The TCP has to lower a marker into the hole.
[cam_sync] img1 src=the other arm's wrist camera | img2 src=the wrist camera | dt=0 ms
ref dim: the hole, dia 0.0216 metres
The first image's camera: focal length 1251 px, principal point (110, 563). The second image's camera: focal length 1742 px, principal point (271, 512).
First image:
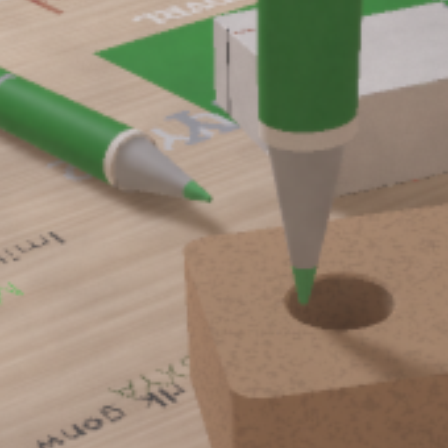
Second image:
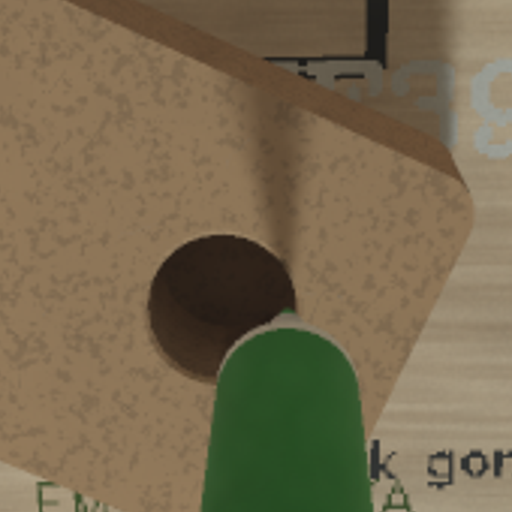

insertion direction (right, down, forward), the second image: [0.01, -0.37, 0.93]
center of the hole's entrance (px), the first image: (340, 300)
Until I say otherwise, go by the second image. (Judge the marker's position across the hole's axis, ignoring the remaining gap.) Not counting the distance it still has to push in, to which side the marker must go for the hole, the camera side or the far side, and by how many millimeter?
To the far side, 0.7 mm.
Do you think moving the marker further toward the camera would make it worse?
Yes
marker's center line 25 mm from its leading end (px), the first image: (306, 183)
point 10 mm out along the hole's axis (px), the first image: (342, 255)
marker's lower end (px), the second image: (287, 314)
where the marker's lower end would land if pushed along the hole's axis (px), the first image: (303, 315)
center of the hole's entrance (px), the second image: (222, 309)
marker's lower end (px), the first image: (303, 302)
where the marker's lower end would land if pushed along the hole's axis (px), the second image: (287, 309)
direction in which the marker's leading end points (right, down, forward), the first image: [0.08, 0.75, 0.66]
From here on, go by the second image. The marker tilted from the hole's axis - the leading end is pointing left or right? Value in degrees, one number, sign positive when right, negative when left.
0.1
